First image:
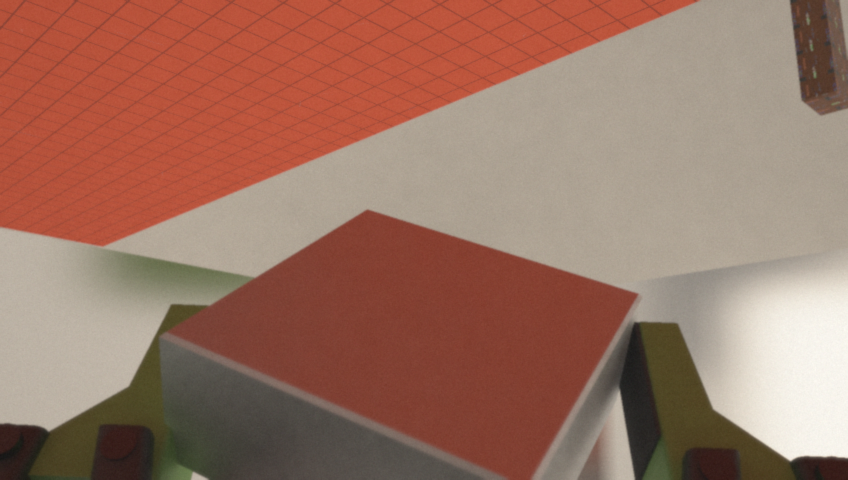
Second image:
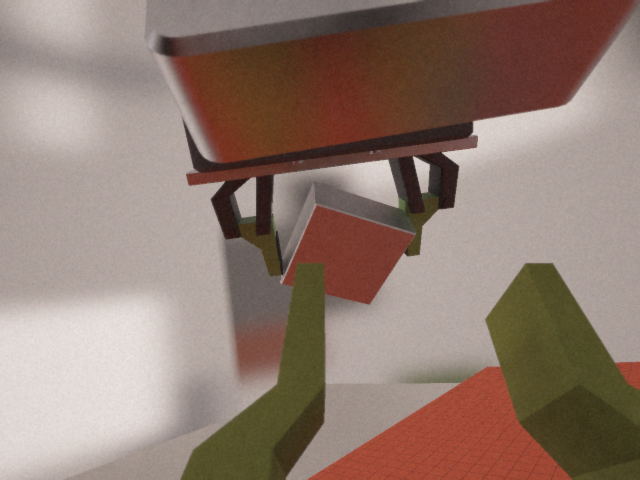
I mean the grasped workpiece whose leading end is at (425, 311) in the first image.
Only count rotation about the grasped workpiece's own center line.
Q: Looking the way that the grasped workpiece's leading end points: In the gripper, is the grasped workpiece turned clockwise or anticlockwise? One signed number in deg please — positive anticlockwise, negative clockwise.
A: 26.0
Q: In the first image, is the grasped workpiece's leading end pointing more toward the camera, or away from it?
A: Toward
